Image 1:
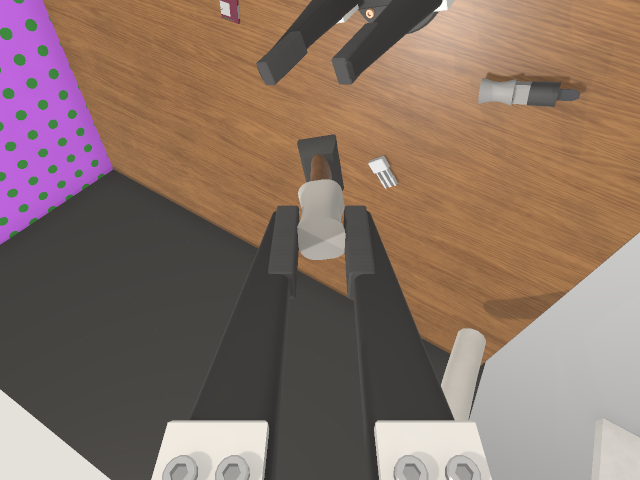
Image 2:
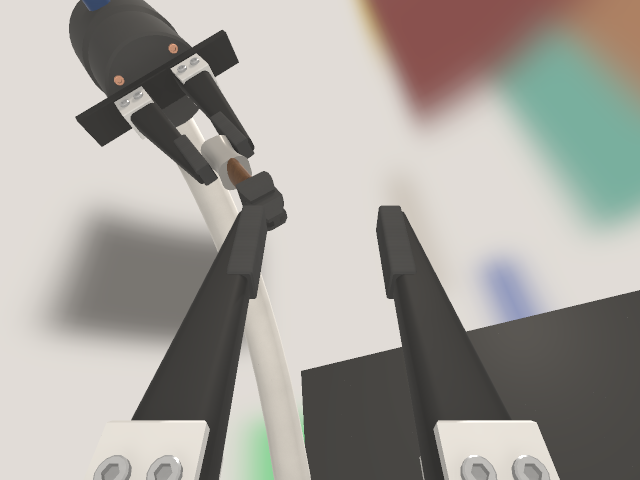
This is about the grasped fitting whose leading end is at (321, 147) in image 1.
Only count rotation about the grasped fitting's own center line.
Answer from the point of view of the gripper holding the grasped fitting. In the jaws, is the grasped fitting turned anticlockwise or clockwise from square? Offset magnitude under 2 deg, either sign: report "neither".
anticlockwise
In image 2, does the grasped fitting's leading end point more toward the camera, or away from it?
toward
